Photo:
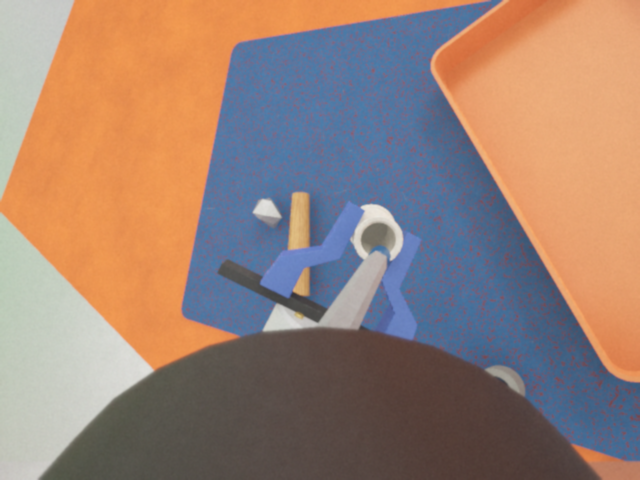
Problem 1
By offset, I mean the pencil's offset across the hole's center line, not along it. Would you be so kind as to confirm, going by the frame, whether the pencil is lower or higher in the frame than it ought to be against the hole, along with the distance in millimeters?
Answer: Lower, 5.8 mm
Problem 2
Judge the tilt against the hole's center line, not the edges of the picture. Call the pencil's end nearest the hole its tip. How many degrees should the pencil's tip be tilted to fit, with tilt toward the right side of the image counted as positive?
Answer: -13.1°
